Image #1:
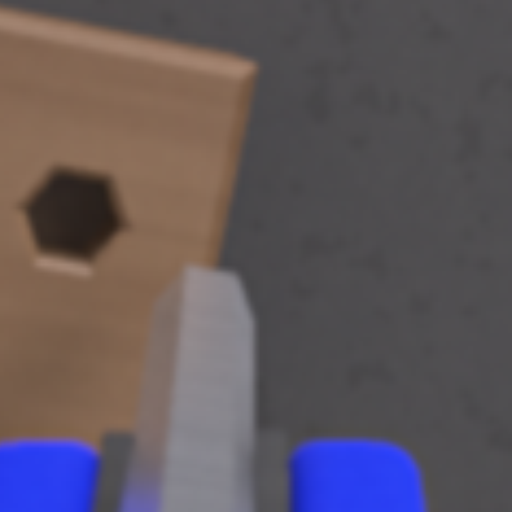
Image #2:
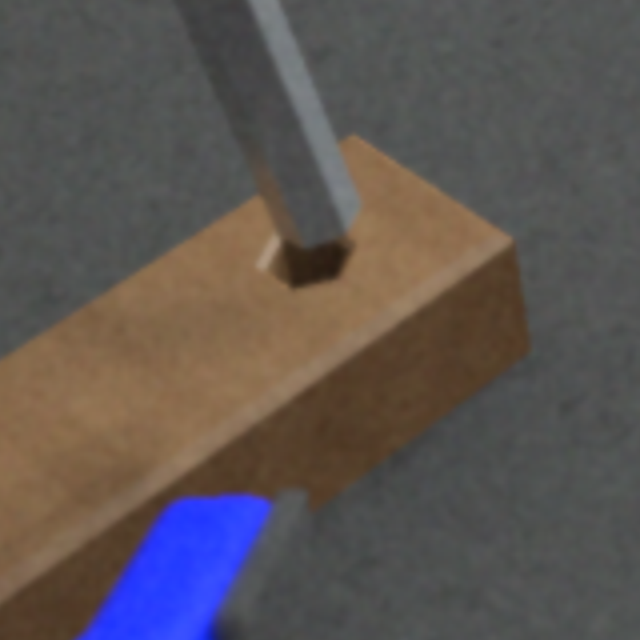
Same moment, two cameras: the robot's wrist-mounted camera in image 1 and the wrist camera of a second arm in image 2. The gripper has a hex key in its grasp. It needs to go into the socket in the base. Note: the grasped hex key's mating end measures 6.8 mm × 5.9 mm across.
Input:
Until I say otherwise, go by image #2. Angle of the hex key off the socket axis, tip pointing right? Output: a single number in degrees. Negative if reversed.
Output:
8
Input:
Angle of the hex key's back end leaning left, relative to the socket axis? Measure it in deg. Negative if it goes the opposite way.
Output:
8
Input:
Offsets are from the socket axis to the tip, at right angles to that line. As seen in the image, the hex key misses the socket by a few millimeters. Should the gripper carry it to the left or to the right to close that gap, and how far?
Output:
To the left, 1.7 mm
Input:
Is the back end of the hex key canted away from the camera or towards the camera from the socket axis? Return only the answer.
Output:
Away
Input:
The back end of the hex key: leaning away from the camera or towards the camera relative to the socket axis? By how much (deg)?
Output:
4 deg away
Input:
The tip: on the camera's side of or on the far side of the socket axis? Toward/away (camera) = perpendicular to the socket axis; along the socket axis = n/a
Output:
Camera's side
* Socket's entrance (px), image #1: (73, 220)
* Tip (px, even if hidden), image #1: (203, 310)
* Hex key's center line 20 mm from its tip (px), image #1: (198, 382)
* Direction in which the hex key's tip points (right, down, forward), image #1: [0.00, -0.20, 0.98]
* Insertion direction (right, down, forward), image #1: [-0.14, -0.14, 0.98]
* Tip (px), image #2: (321, 222)
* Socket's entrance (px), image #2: (306, 255)
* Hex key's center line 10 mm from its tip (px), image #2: (279, 123)
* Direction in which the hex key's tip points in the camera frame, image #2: [0.18, 0.70, 0.69]
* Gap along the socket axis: 11.2 mm
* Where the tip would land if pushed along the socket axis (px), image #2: (344, 324)
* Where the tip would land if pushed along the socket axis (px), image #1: (183, 286)
